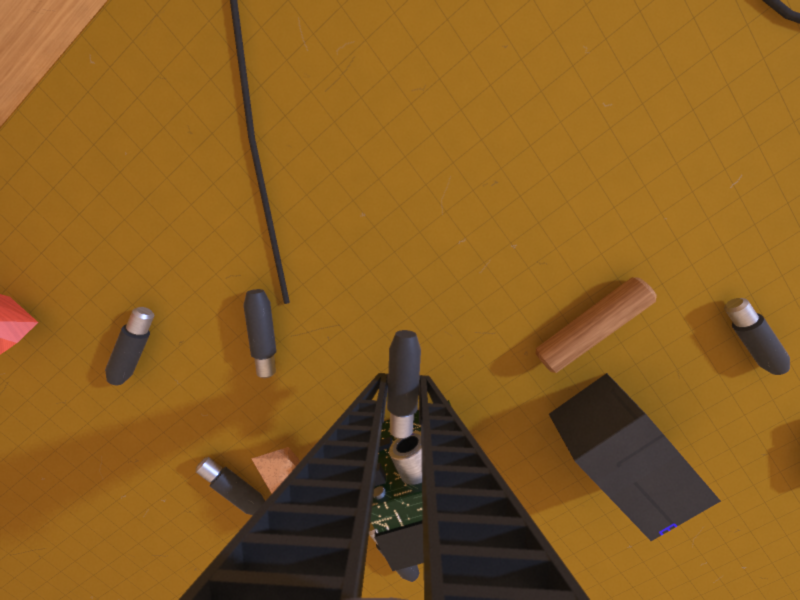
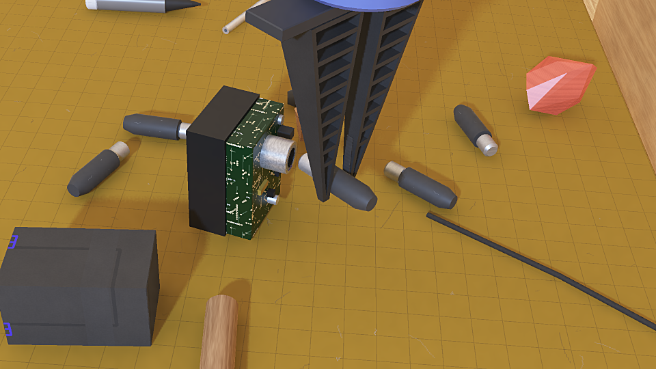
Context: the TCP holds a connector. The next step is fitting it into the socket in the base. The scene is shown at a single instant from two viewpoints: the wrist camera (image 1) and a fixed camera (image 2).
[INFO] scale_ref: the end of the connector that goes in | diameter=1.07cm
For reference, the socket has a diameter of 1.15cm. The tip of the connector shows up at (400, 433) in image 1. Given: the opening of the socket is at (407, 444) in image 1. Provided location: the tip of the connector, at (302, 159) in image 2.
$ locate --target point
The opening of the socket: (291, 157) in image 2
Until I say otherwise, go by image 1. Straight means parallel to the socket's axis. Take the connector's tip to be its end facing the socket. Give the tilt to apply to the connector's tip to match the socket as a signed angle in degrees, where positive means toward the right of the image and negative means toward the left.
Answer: +23°
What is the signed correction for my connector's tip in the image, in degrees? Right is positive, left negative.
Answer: 23°
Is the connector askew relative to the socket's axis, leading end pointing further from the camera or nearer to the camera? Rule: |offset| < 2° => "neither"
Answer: Further
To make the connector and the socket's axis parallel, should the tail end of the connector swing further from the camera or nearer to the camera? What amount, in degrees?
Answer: Further, 7°
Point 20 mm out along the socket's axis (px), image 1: (391, 410)
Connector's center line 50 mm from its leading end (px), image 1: (405, 334)
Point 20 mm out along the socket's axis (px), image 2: (325, 166)
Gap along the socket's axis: 6.6 mm
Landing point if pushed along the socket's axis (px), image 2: (291, 156)
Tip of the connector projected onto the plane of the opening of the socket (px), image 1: (406, 444)
